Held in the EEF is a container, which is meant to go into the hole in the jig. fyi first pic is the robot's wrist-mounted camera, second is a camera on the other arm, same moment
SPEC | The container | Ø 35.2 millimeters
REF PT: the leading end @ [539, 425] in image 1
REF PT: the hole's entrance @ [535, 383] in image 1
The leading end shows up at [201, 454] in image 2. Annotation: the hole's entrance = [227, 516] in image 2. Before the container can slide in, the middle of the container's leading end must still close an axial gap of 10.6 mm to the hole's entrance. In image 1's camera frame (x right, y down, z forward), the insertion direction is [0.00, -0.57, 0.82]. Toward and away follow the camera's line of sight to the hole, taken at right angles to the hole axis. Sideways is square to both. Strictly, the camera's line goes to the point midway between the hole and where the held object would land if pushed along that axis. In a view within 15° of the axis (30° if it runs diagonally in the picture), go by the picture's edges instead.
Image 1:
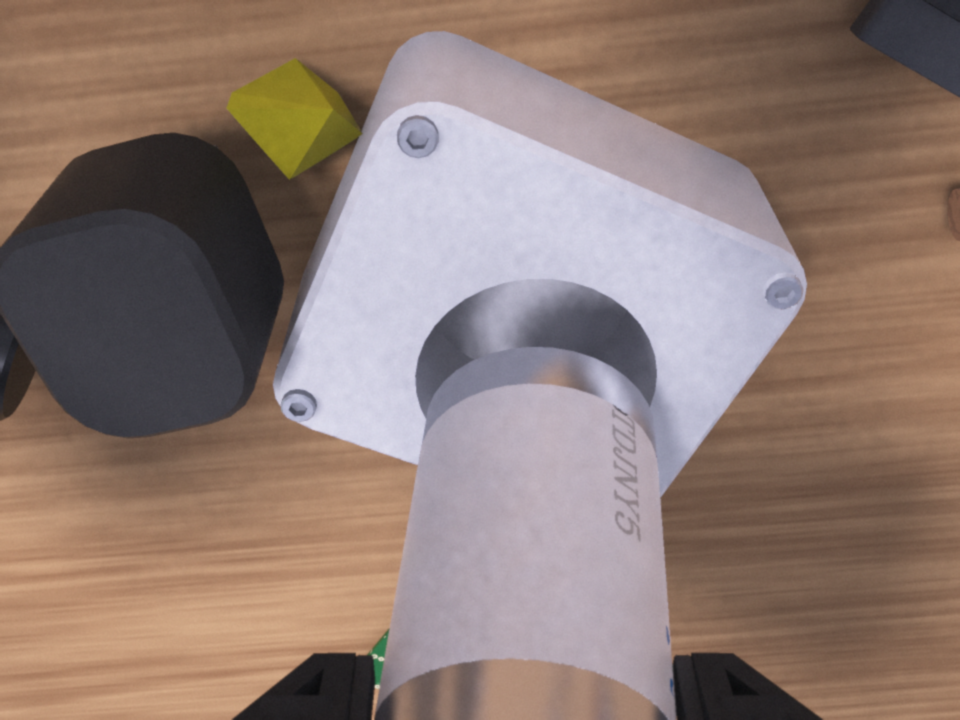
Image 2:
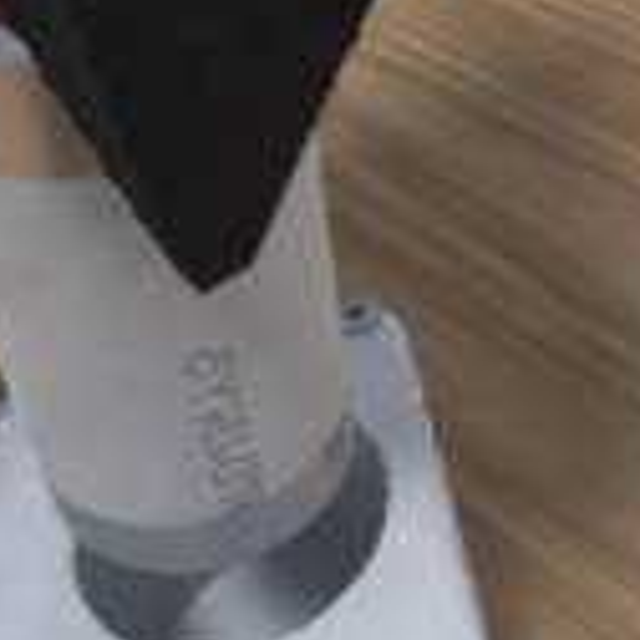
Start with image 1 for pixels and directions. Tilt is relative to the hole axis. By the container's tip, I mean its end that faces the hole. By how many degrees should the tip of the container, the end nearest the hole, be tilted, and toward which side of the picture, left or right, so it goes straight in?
5° to the left
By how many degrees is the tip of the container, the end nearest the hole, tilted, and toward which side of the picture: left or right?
5° to the right
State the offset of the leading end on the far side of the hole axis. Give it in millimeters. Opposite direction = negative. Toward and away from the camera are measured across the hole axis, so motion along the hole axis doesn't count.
0
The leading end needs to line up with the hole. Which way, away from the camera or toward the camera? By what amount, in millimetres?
0 mm
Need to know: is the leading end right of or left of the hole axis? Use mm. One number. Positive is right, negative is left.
0
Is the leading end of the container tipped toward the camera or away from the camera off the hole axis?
toward
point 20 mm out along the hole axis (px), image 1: [541, 462]
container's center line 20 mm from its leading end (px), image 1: [534, 524]
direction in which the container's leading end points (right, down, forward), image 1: [0.08, -0.65, 0.76]
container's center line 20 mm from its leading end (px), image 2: [167, 326]
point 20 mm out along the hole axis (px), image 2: [172, 401]
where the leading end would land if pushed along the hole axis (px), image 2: [229, 513]
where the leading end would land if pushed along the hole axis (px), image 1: [536, 385]
